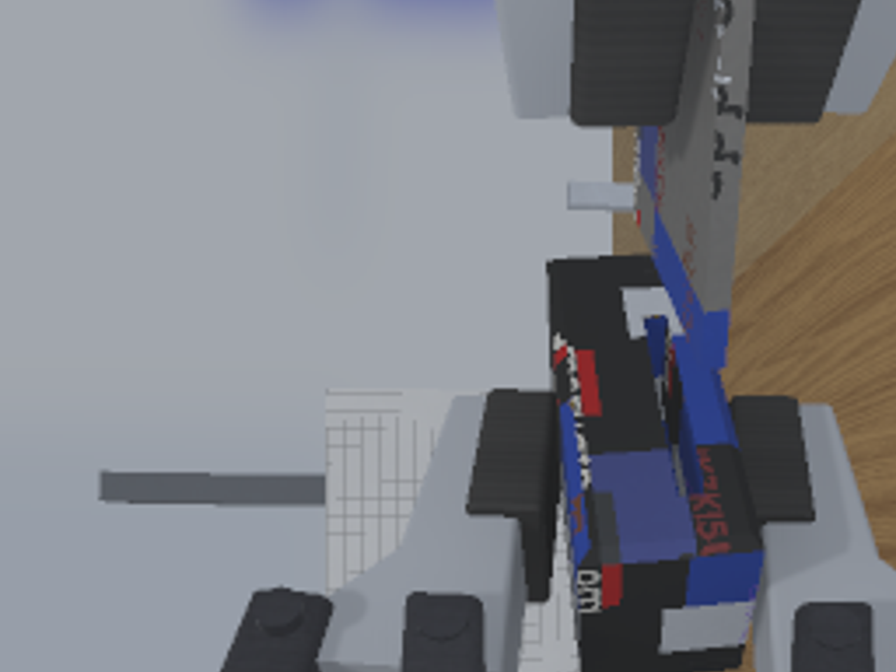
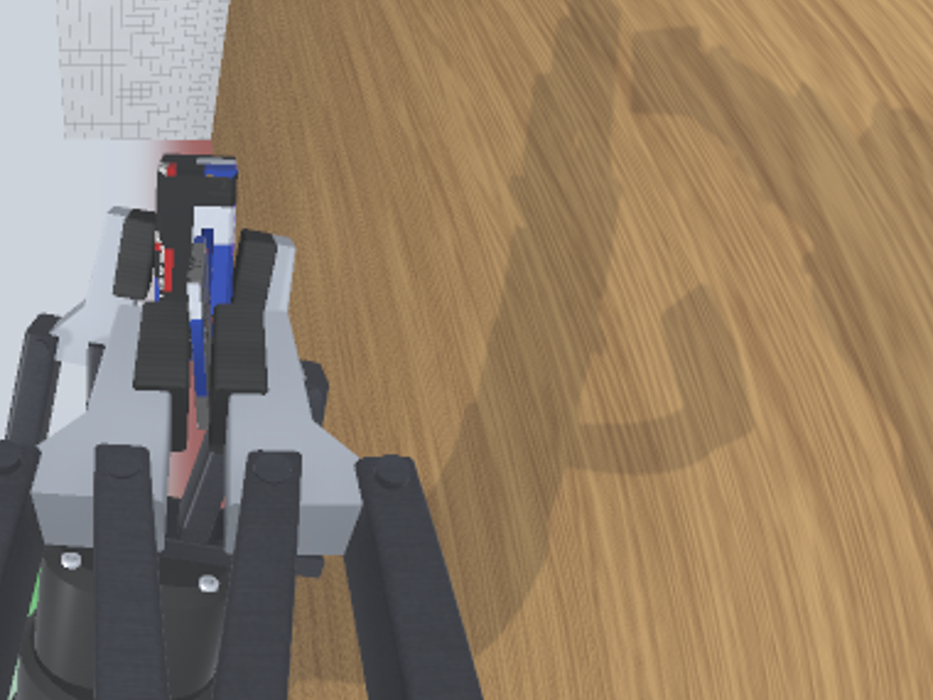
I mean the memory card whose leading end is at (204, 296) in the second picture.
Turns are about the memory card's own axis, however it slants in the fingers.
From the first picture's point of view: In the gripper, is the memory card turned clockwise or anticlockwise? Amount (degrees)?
Anticlockwise, 5.9°
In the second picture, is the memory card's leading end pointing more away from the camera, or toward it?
Away
